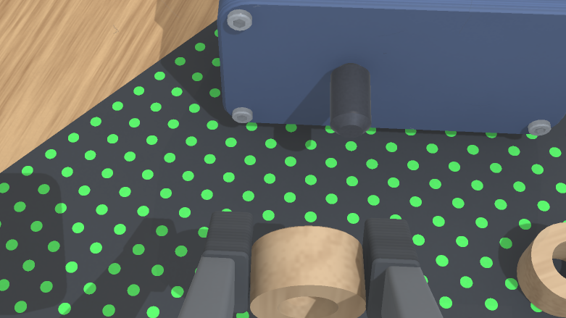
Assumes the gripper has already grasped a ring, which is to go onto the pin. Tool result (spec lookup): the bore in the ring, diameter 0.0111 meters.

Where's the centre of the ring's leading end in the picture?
[306, 250]

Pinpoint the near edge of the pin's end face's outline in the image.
[350, 124]

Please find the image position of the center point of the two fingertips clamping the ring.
[307, 243]

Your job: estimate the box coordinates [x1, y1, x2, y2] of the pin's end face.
[338, 125, 363, 138]

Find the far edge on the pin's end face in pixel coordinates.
[350, 138]

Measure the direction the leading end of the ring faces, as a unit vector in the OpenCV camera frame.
[0.02, -0.86, 0.51]

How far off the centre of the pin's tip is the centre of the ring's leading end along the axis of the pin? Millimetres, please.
39.6 mm

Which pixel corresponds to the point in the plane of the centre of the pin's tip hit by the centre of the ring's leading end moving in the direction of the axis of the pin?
[310, 82]

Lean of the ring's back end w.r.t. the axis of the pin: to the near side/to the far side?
near side

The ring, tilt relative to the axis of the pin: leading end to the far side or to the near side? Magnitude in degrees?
far side, 2°

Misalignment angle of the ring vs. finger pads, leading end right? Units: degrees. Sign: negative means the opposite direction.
-2

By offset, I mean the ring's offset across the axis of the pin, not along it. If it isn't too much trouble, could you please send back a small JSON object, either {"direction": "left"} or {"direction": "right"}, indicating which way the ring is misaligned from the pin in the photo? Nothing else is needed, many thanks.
{"direction": "left"}

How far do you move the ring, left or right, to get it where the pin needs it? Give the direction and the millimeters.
9.2 mm right

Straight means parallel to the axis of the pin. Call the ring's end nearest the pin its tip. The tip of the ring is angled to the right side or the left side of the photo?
It is angled to the left side.

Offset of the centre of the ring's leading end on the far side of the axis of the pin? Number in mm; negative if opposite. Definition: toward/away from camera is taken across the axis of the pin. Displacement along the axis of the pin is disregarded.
-19.9

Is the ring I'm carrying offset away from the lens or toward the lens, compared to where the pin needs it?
It's offset toward the lens.
